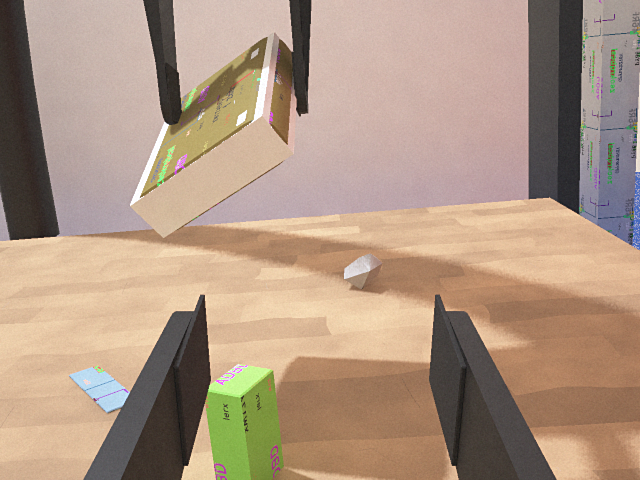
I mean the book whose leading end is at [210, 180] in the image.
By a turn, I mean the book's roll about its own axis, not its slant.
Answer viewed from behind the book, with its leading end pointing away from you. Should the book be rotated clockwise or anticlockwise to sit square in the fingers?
anticlockwise
